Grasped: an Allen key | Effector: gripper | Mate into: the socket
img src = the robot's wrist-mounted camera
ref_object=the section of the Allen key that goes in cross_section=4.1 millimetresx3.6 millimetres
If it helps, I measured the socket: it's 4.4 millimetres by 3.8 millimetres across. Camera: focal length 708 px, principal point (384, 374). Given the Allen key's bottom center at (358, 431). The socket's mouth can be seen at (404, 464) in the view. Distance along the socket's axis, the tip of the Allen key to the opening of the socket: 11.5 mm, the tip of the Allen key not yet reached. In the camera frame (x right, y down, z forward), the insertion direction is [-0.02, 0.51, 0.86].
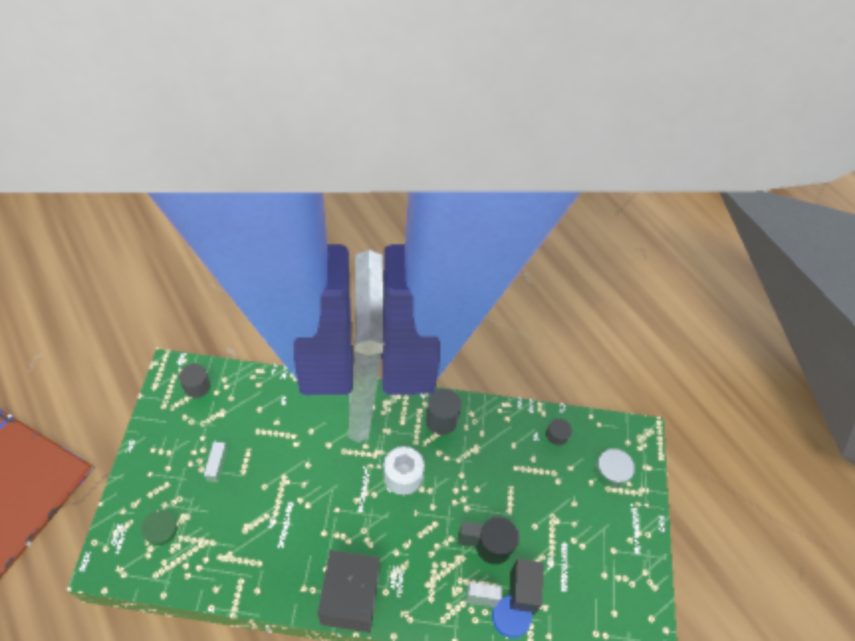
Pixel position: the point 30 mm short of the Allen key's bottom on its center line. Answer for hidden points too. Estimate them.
(367, 349)

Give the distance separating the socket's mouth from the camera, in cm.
13.4 cm

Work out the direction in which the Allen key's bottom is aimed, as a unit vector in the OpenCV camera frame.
[-0.07, 0.45, 0.89]

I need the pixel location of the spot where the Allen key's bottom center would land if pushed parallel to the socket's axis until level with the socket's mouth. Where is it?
(359, 458)

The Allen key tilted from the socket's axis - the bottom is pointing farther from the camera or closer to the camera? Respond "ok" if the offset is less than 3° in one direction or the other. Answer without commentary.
Farther

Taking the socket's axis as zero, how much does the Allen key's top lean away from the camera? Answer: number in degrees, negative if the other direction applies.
-4

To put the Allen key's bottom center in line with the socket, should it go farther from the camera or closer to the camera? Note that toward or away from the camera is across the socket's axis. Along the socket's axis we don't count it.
Closer

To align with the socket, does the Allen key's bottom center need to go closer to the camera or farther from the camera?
Closer

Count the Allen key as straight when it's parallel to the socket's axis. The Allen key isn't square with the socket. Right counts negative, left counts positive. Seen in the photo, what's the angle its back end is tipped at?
-3°

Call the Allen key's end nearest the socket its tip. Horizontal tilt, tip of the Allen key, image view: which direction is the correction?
Right

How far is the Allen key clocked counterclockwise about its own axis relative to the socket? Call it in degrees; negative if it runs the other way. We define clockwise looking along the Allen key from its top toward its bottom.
10
